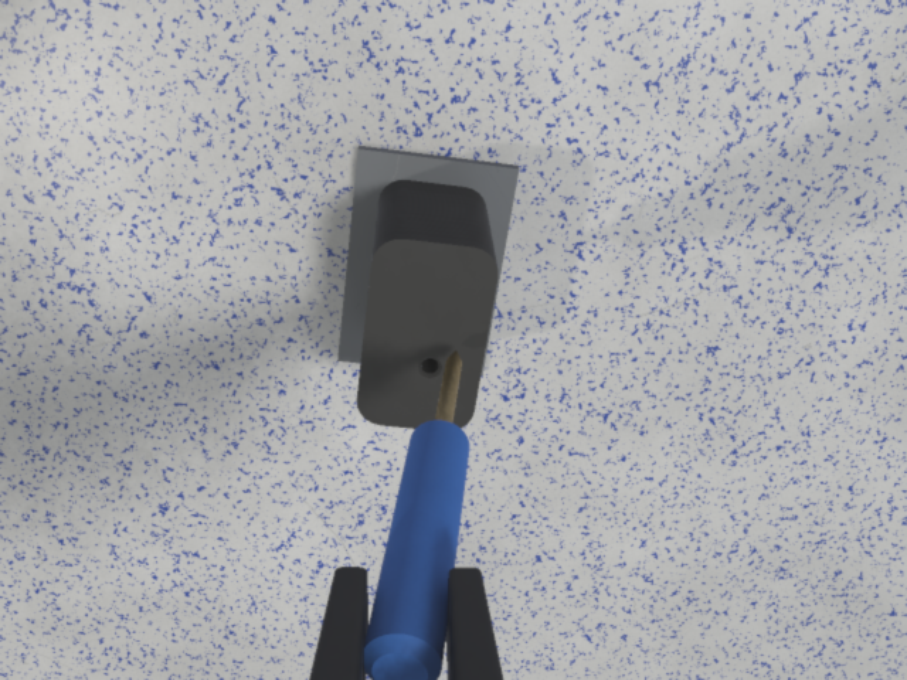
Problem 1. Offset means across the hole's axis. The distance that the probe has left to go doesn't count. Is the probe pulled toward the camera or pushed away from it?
pulled
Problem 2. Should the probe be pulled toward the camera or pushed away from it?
pushed
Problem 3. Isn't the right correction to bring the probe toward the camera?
No
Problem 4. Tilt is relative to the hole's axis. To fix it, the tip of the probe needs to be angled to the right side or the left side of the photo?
It needs to be angled to the left side.
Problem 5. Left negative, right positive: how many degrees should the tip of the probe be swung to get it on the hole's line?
-7°
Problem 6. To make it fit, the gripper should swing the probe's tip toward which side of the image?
Left
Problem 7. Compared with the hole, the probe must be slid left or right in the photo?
Left
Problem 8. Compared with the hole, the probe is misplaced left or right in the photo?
Right
